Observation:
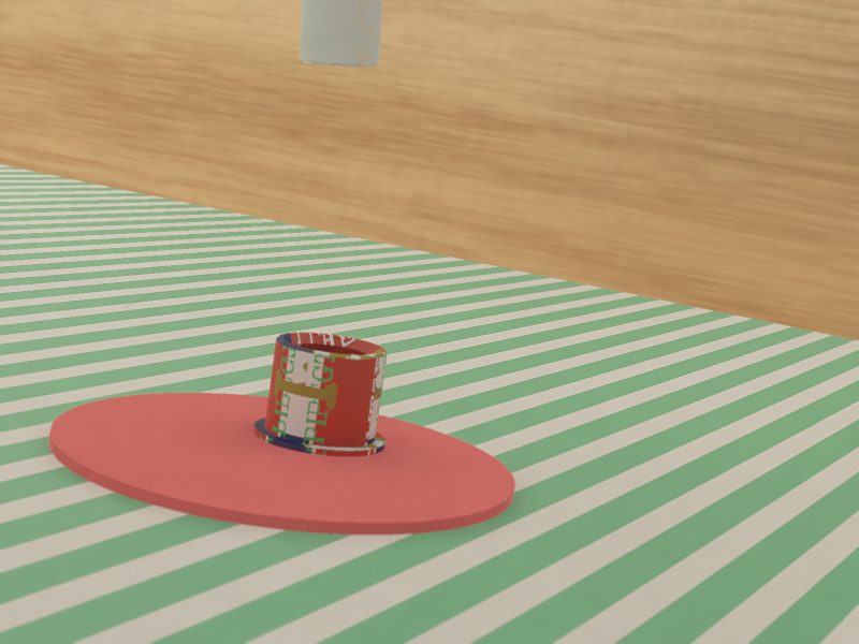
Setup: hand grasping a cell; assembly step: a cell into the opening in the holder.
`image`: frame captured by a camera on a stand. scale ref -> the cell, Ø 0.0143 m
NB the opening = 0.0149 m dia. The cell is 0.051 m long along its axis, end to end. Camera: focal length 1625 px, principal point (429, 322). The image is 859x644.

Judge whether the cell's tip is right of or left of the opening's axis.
Left
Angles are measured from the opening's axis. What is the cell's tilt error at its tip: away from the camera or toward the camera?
The tip is off by 2° away from the camera.
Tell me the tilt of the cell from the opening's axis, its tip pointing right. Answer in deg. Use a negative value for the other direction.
5
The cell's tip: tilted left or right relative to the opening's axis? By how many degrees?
Right, 5°
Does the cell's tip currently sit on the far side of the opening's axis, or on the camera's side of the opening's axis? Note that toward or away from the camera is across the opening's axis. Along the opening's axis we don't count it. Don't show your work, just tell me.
Camera's side
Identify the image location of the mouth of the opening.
(331, 343)
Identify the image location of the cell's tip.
(339, 63)
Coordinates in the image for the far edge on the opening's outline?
(332, 336)
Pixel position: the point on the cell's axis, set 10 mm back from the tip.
(342, 7)
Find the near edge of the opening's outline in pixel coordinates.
(331, 351)
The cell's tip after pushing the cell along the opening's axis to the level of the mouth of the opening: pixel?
(302, 342)
